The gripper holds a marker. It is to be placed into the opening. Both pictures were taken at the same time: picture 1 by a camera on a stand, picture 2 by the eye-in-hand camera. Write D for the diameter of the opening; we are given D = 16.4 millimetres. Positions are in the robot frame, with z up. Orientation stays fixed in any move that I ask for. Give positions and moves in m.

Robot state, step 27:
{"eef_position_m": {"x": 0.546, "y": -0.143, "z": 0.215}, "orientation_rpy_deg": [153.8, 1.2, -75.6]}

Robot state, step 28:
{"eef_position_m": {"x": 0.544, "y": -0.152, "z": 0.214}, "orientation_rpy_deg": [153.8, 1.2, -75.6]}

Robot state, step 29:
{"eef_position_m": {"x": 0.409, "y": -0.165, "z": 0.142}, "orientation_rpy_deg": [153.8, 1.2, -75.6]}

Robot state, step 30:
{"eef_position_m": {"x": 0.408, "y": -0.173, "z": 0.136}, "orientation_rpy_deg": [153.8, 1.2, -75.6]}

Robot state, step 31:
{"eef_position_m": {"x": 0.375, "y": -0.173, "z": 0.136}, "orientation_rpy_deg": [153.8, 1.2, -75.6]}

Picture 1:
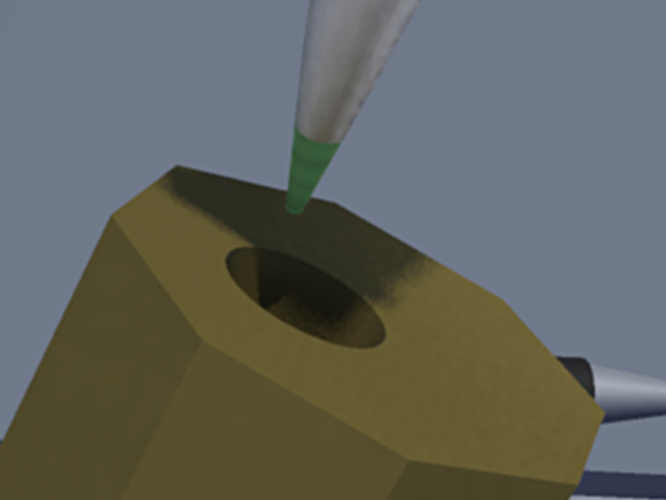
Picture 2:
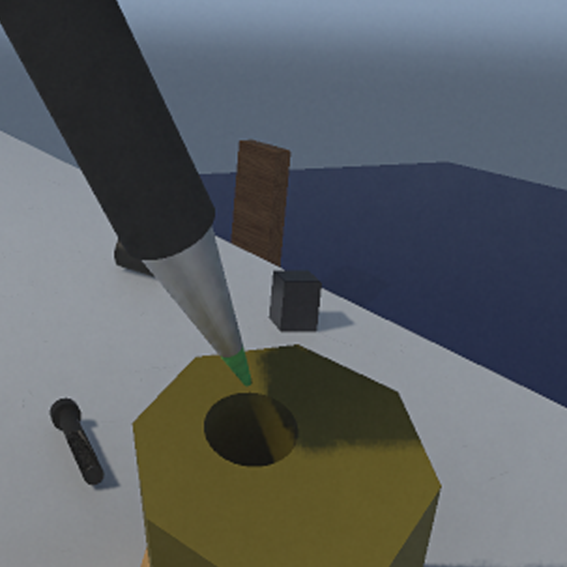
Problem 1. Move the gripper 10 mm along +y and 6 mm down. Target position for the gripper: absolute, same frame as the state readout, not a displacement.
{"x": 0.375, "y": -0.163, "z": 0.130}
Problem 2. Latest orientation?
[153.8, 1.2, -75.6]
